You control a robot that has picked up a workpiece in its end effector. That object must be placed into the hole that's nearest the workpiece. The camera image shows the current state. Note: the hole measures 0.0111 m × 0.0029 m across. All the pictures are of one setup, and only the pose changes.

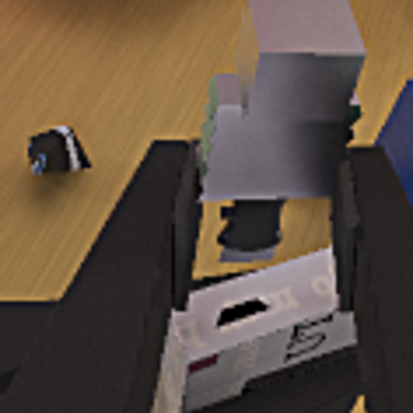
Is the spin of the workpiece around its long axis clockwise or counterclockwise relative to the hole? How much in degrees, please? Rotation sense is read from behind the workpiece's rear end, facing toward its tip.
15° clockwise

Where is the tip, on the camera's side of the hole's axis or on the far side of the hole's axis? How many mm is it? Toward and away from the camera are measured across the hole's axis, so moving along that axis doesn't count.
5 mm to the far side

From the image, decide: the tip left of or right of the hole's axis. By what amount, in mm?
2 mm left

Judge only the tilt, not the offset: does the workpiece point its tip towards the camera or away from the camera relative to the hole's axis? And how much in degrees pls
0°

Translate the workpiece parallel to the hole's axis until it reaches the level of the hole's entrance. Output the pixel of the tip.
(238, 286)

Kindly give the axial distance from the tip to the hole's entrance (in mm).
9

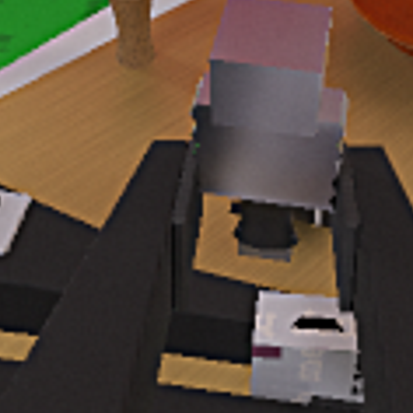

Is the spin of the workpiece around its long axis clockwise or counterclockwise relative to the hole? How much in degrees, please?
4° clockwise

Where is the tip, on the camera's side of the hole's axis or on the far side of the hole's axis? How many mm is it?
4 mm to the camera's side

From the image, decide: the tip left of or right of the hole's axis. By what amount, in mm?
11 mm left

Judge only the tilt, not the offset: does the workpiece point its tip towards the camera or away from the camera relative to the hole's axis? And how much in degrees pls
10° away

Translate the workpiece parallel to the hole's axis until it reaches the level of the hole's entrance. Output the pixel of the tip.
(260, 336)

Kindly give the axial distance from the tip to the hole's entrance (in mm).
23

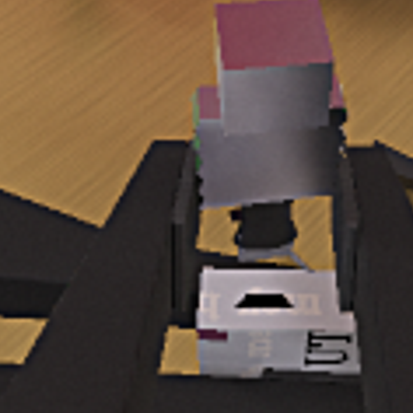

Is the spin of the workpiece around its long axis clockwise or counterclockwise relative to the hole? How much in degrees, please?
9° counterclockwise

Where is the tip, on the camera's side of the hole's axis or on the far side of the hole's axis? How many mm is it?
2 mm to the far side

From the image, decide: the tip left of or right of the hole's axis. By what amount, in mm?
0 mm

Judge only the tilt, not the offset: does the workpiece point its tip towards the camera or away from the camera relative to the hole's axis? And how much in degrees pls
1° away

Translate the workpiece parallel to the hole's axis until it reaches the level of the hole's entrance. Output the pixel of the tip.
(263, 292)

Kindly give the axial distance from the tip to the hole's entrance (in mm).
13

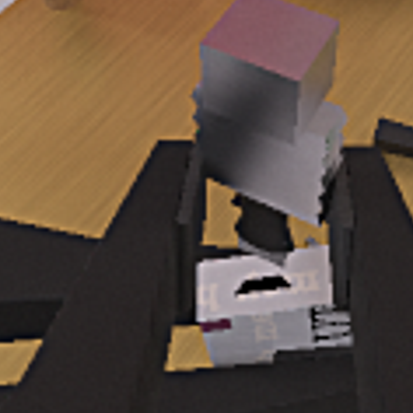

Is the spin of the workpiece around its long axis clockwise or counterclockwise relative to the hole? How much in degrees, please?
31° clockwise

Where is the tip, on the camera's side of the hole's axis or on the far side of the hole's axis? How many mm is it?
1 mm to the camera's side

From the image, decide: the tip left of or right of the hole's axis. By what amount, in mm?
1 mm right

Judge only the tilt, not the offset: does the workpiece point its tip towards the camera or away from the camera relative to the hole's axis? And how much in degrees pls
2° away

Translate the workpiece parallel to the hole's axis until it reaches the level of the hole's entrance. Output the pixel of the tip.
(270, 286)

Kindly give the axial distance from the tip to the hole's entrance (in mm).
11
